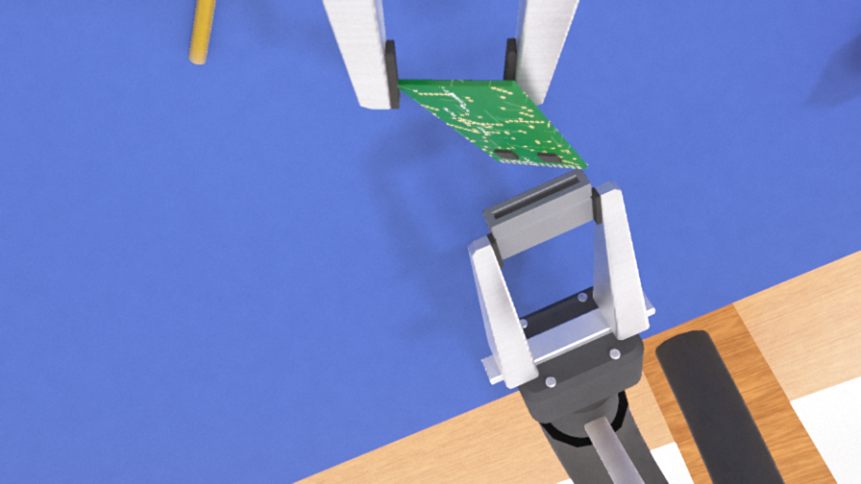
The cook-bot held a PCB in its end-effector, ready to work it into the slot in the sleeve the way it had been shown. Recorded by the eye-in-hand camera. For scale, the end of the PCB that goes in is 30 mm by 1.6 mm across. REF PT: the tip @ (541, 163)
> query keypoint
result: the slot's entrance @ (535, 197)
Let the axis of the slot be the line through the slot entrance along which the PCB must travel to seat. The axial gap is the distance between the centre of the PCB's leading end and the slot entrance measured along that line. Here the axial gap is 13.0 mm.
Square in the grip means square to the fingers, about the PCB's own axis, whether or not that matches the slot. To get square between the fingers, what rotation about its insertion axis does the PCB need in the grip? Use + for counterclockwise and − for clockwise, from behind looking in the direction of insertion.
12°

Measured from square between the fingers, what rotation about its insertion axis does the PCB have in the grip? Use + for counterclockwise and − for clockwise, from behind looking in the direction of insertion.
-12°

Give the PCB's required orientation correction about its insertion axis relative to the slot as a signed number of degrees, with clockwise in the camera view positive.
-40°

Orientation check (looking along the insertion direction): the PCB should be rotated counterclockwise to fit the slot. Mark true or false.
True

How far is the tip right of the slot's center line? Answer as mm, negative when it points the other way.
4.0

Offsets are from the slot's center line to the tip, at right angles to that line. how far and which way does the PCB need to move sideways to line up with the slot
4.0 mm left

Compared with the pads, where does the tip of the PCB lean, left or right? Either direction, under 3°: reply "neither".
Right

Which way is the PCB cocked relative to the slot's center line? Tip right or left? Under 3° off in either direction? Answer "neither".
Right

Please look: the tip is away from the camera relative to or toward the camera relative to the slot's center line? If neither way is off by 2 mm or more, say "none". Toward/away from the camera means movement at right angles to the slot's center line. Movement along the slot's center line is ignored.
Away

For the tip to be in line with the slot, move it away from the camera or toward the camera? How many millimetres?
3.5 mm toward

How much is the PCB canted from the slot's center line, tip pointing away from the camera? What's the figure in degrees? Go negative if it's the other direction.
19

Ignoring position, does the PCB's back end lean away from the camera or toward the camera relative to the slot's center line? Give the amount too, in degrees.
19° toward

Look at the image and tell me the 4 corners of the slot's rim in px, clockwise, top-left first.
(492, 212), (575, 175), (579, 181), (495, 218)

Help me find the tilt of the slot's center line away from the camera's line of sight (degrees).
35

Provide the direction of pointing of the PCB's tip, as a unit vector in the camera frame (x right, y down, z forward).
[0.45, 0.15, 0.88]
